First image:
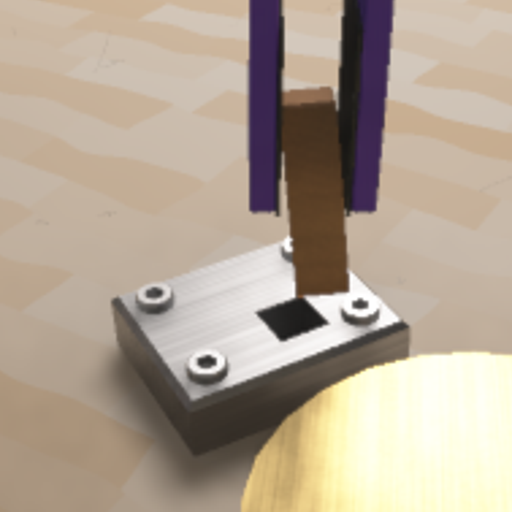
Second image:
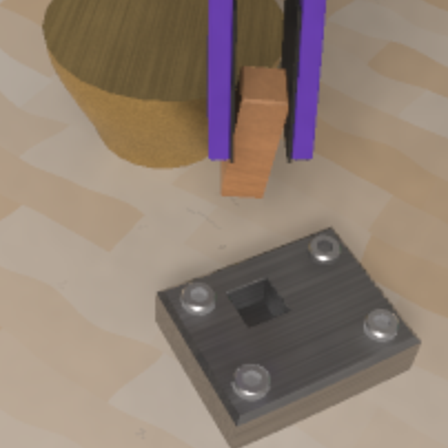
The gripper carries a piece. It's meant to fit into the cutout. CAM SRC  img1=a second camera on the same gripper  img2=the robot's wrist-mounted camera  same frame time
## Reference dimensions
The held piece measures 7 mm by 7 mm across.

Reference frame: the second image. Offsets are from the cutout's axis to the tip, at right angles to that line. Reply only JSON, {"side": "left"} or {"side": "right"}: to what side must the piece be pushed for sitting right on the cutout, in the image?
{"side": "right"}
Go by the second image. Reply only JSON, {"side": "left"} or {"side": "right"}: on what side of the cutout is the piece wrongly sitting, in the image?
{"side": "left"}
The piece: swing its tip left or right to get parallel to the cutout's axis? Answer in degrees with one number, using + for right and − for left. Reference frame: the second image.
4
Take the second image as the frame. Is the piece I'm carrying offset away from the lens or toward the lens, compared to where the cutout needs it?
It's offset away from the lens.
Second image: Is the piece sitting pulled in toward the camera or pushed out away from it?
Pushed out away from the camera, 12.8 mm.
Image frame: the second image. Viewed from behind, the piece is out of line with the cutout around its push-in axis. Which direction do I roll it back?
Counterclockwise
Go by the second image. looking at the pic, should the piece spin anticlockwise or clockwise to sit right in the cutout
anticlockwise
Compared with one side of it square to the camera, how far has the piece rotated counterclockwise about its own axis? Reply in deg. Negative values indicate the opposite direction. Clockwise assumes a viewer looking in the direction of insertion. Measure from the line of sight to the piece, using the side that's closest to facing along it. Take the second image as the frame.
12
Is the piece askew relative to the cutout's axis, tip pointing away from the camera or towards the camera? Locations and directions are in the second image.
away
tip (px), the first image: [322, 285]
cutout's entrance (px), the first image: [292, 318]
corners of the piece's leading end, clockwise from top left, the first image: [298, 276], [343, 272], [346, 293], [299, 297]
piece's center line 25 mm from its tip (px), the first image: [306, 104]
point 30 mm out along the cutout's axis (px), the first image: [286, 144]
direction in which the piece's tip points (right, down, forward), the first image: [0.10, 0.93, 0.35]
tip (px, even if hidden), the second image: [241, 181]
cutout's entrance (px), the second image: [258, 301]
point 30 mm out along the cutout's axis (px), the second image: [277, 182]
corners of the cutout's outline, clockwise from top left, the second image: [226, 292], [266, 277], [289, 310], [249, 326]
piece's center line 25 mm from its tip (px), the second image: [264, 88]
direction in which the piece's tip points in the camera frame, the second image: [-0.10, 0.59, 0.80]
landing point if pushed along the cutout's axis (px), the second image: [233, 241]
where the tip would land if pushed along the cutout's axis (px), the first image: [323, 376]
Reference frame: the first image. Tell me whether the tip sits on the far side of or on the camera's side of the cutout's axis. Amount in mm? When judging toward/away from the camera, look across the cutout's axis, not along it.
camera's side, 13.3 mm
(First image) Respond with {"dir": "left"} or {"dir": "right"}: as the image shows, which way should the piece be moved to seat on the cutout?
{"dir": "left"}
